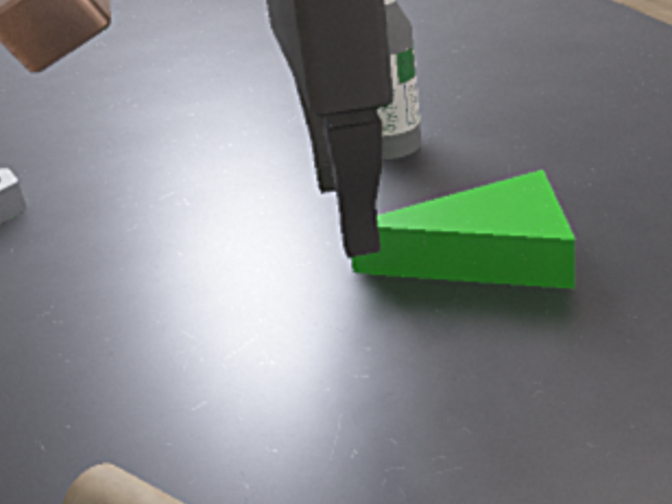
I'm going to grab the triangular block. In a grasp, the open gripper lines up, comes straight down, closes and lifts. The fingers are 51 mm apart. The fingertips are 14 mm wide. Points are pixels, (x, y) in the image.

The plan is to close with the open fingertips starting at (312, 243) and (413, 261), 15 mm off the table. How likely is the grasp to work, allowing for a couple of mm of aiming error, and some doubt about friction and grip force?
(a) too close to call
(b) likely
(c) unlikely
c
